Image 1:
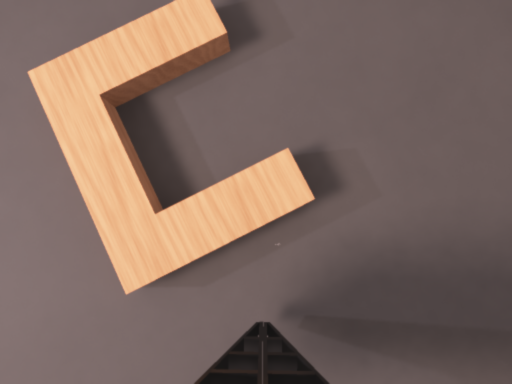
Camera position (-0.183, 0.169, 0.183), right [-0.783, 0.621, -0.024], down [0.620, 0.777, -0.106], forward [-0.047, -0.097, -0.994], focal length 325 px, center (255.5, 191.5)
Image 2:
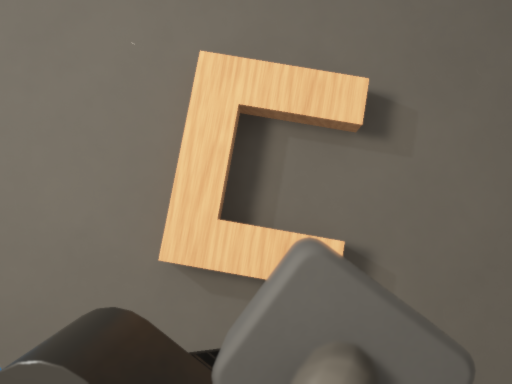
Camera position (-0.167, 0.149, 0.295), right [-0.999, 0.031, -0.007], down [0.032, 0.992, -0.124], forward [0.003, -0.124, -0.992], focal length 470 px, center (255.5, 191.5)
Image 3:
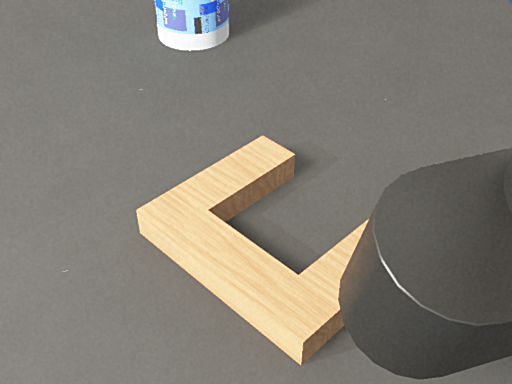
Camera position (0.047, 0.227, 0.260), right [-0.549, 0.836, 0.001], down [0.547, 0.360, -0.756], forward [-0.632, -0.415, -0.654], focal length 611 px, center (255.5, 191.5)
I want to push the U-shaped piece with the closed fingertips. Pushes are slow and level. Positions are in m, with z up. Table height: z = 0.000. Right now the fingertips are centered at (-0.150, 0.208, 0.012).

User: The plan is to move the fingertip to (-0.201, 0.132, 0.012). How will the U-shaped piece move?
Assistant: It slides, and turns counterclockwise by about 20° (seen from above).
